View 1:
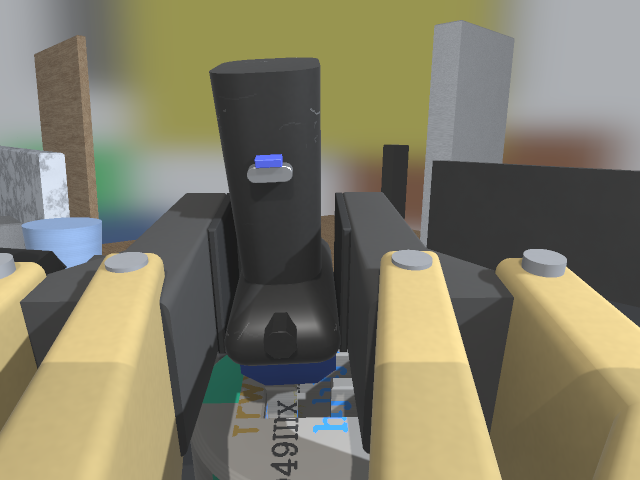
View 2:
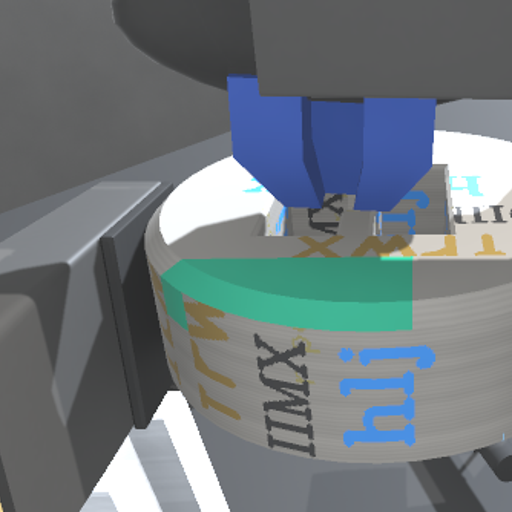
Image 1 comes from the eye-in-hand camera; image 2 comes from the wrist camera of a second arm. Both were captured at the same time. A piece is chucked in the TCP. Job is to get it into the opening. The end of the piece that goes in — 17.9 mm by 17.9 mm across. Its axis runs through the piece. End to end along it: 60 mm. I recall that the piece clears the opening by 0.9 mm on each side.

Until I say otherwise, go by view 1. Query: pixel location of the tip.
(292, 367)
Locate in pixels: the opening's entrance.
(313, 382)
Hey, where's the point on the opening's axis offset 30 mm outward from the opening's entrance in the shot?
(313, 251)
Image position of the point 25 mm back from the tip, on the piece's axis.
(283, 262)
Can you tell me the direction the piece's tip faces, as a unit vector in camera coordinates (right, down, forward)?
[0.04, 0.90, 0.43]
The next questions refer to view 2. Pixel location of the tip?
(342, 187)
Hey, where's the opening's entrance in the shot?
(360, 196)
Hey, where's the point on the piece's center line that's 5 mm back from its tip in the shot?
(342, 143)
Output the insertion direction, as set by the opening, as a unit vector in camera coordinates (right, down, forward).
[0.00, 0.90, 0.44]
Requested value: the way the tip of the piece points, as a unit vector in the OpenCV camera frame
[-0.06, 0.88, 0.48]
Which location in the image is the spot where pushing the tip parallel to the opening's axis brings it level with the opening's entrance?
(343, 212)
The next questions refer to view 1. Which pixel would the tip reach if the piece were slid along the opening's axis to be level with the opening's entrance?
(292, 378)
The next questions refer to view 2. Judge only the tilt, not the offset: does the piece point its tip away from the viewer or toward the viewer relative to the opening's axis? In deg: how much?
Away, 3°
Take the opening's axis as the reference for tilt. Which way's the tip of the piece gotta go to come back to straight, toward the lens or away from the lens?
Toward
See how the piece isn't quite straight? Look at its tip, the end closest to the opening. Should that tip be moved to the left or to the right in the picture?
Right
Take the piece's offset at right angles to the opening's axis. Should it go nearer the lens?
No
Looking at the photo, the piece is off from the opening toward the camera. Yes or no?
Yes
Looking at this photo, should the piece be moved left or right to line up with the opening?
It should be moved right.
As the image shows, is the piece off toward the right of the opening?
No
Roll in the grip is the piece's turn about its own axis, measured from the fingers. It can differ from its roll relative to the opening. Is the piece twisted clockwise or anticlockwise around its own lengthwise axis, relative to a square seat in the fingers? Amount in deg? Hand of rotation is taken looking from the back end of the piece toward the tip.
0°
